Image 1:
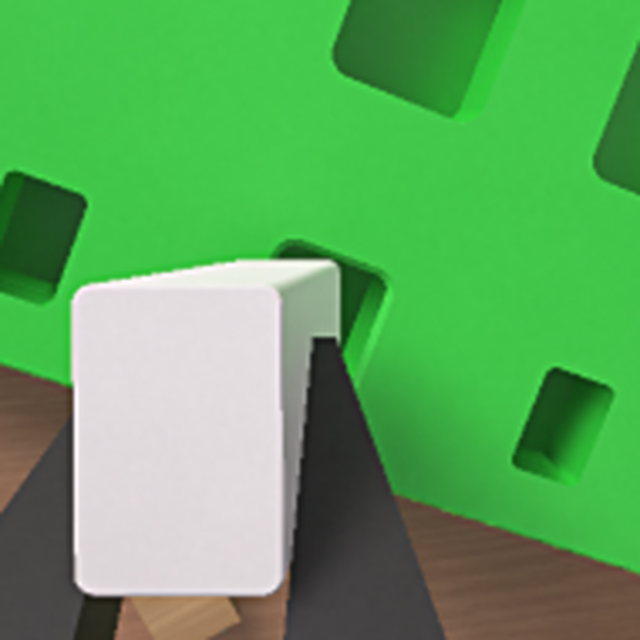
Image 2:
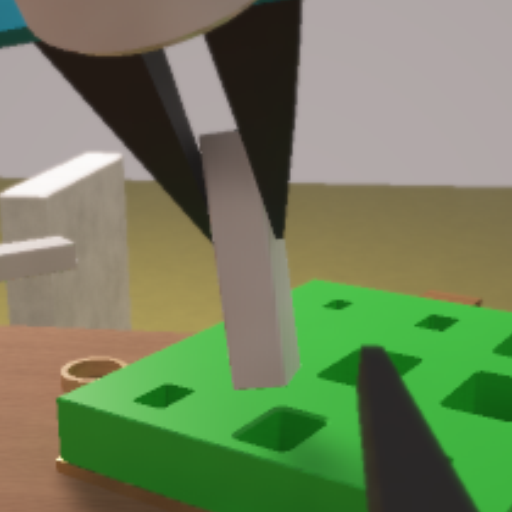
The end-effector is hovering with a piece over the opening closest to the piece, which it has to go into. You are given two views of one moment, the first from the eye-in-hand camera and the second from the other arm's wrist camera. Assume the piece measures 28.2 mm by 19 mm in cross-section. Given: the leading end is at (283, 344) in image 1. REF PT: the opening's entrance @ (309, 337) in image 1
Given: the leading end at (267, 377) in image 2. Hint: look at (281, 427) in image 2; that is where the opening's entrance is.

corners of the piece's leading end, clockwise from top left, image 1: (227, 261), (339, 261), (340, 427), (228, 427)
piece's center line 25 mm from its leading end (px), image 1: (264, 362)
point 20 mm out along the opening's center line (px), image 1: (317, 362)
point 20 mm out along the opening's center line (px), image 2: (281, 374)
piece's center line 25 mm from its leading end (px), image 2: (258, 307)
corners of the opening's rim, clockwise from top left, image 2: (231, 436), (279, 406), (329, 419), (284, 451)
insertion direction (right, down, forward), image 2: [0.01, 0.96, 0.28]
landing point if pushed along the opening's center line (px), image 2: (268, 423)
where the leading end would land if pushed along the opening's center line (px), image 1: (279, 324)
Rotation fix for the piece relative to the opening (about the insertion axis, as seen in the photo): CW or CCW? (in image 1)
CW
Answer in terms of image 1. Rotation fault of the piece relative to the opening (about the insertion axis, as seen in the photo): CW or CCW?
CCW
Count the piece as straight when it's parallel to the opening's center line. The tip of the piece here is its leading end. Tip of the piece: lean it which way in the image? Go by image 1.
Left
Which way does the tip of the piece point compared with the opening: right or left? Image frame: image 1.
Right
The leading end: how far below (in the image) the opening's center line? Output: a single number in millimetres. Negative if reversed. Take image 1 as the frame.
-2.6
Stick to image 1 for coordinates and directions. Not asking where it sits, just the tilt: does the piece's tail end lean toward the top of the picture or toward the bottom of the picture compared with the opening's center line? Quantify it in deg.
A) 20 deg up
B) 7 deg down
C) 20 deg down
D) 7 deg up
D
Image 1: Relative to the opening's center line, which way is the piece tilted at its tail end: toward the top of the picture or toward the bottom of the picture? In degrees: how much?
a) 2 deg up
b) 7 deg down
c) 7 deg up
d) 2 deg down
c
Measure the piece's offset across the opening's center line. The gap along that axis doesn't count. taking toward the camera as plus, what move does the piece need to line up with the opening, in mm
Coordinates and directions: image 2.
+3.6 mm
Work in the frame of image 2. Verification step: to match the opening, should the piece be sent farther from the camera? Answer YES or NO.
NO
